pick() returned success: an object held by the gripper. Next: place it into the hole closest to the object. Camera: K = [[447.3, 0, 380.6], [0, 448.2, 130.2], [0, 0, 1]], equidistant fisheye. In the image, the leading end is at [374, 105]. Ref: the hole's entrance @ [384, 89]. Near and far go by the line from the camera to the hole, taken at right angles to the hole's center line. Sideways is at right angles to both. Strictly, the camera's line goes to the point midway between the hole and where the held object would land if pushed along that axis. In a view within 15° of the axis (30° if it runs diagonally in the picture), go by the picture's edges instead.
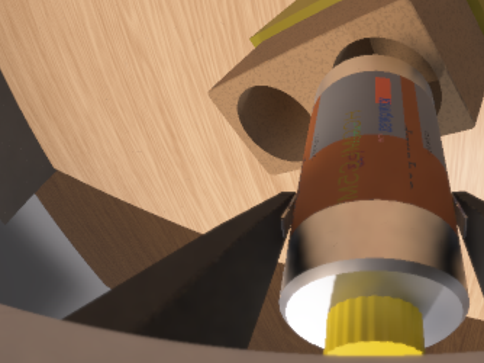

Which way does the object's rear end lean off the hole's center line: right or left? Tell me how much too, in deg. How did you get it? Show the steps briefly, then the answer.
Leading end at [374, 105]
50 mm back along its center line: [374, 190]
If it were straight, that would be at [322, 190]
The difference has a component of 43.9 px right
At about 3.02 px/mm, that's 43.9 / 3.02 = 14.5 mm
Its rear end leans asin(14.5 / 50) = 17° that way, so its leading end points left
So: 17° right

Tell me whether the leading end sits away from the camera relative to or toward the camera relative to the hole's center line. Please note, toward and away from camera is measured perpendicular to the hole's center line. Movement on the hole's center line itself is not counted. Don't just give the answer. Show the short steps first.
Leading end at [374, 105], hole at [384, 89]
Gap along the axis ≈ 14.7 mm
Pushed straight in, it lands at [385, 86]
Its miss has a component of 3.2 px toward the camera
Scale that way ≈ 1.77 px/mm
Offset = 3.2 / 1.77 = 1.8 mm
So: toward

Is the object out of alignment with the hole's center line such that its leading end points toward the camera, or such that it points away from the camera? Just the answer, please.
away
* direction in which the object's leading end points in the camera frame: [-0.01, -0.60, 0.80]
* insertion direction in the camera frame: [0.34, -0.61, 0.72]
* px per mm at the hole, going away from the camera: 1.8
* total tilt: 21°
